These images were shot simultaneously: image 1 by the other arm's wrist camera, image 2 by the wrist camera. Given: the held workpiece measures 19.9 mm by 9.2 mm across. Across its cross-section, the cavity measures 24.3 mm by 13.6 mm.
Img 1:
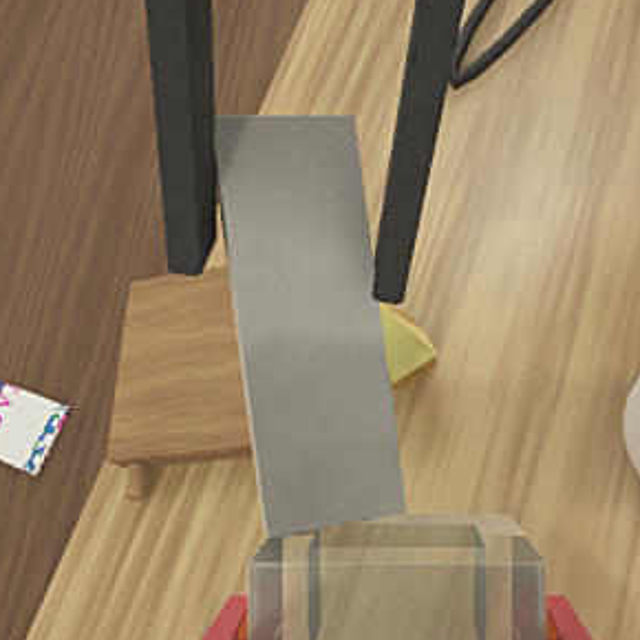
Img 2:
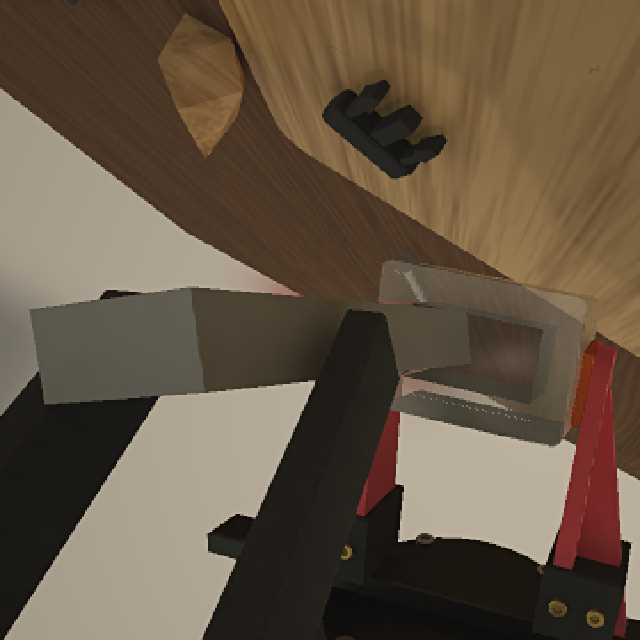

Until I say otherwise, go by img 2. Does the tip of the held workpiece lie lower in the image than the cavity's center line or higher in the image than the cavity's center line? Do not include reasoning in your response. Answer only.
Higher
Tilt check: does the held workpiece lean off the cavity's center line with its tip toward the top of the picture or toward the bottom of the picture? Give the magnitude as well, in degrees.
Down, 4°
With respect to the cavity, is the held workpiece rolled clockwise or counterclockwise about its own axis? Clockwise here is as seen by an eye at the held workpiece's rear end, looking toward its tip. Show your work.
Across its tip, its midline runs from (415, 316) to (420, 367)
Matched to the cavity, that would run from (422, 316) to (414, 367)
So it's rolled about 17° counterclockwise
Answer: Counterclockwise
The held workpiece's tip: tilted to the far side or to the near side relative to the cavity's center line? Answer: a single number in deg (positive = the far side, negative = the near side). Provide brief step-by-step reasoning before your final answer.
If it were straight, the held workpiece would be seen about 22° from end-on
It's seen about 29° from end-on
Its rear end leans 29 - 22 = 7° to the far side, so its tip points to the near side
Answer: -7
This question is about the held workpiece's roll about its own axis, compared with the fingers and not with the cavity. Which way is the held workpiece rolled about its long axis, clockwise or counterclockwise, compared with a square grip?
Counterclockwise
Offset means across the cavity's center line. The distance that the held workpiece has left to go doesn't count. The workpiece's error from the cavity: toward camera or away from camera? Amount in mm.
Away from camera, 8.5 mm.
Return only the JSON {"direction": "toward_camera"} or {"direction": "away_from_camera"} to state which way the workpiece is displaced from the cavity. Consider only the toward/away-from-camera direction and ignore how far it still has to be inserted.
{"direction": "away_from_camera"}
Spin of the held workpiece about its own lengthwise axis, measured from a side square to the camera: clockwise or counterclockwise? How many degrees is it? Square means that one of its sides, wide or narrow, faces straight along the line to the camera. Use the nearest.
Counterclockwise, 4°
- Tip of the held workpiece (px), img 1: (333, 519)
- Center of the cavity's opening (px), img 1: (397, 534)
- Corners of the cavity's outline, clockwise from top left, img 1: (320, 523), (474, 523), (486, 547), (307, 547)
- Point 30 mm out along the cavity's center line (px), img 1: (397, 329)
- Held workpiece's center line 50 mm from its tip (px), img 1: (288, 180)
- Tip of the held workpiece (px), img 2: (418, 342)
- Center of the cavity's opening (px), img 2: (471, 353)
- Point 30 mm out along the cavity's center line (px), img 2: (405, 370)
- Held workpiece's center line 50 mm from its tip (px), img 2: (180, 347)
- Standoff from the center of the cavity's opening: 2.2 mm
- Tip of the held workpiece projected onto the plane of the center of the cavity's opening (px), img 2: (422, 341)
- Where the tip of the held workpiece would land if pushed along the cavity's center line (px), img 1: (333, 534)
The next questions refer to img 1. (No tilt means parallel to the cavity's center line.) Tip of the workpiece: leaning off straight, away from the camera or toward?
Toward
